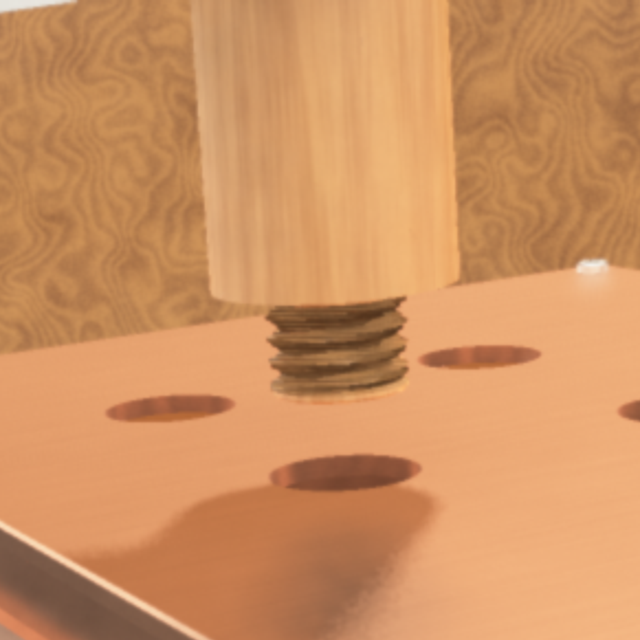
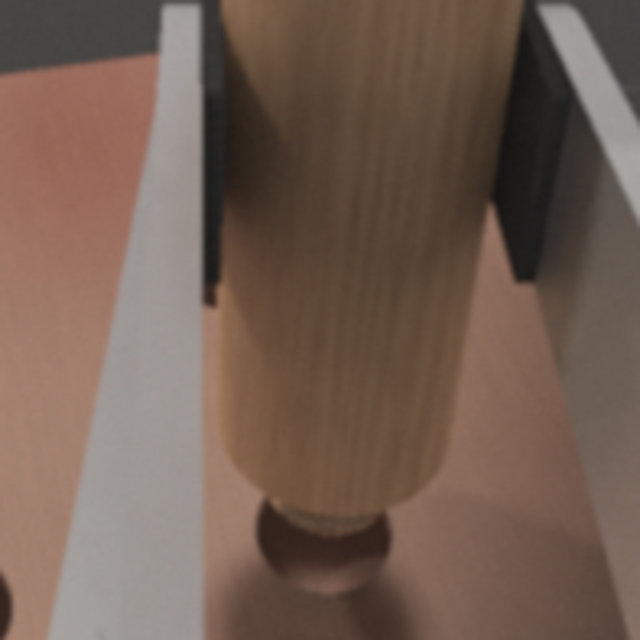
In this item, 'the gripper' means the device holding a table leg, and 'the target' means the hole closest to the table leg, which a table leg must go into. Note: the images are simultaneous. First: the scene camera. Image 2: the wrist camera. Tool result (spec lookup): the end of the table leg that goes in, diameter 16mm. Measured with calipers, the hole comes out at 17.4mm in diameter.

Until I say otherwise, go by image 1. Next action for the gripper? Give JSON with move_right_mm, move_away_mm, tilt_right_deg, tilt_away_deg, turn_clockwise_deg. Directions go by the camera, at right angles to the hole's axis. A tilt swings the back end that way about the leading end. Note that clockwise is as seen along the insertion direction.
{"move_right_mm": 0.0, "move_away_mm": 0.0, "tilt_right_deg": 0, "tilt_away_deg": 0, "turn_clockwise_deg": 0}
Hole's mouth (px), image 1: (344, 472)
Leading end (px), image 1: (340, 390)
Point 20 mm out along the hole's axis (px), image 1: (334, 296)
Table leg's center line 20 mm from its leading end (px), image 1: (329, 211)
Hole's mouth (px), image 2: (323, 529)
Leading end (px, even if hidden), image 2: (327, 481)
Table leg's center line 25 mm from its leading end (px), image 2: (340, 336)
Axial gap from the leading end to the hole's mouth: 9.4 mm
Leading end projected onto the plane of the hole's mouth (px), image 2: (323, 529)
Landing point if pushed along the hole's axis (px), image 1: (344, 472)
